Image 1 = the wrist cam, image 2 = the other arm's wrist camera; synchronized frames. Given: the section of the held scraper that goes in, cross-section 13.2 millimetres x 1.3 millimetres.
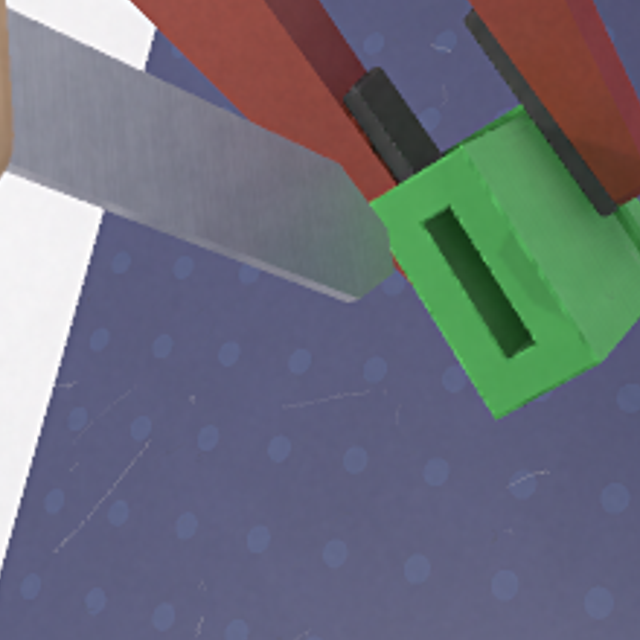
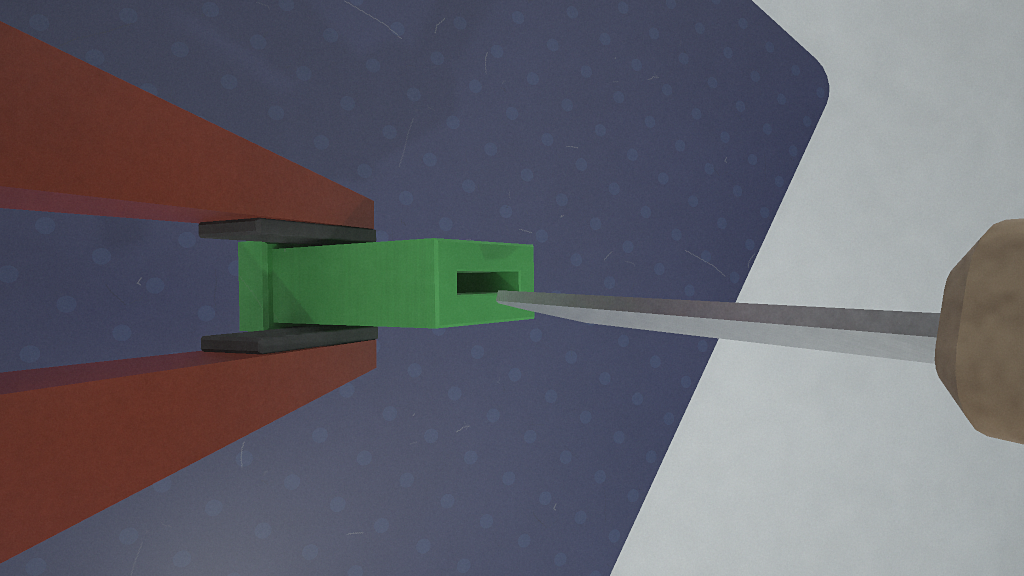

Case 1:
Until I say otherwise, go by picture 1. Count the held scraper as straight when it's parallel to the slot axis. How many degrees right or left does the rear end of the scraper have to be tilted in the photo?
15° right.
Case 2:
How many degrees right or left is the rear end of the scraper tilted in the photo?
15° left.
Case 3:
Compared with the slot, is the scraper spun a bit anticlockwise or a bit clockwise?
clockwise
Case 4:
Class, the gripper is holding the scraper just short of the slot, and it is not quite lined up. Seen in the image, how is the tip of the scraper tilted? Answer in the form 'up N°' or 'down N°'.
down 21°
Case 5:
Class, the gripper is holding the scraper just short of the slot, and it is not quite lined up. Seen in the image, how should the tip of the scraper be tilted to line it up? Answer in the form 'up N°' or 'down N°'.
up 21°
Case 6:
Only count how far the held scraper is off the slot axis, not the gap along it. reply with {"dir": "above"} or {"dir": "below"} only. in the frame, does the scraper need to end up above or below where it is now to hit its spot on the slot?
{"dir": "below"}
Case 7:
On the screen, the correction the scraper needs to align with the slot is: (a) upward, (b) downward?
(b) downward
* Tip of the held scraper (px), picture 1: (388, 251)
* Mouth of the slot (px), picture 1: (478, 283)
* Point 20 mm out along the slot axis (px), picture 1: (421, 326)
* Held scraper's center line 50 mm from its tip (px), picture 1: (54, 108)
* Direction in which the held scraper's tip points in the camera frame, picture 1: [0.63, 0.36, 0.69]
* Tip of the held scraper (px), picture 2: (512, 304)
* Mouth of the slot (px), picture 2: (491, 282)
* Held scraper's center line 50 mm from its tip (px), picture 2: (868, 336)
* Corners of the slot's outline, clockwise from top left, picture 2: (458, 271), (519, 271), (520, 292), (458, 294)
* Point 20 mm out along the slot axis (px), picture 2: (611, 280)
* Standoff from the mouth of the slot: 0.009 m
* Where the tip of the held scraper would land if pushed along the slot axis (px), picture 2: (461, 303)
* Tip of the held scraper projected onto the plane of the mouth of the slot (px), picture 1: (414, 235)
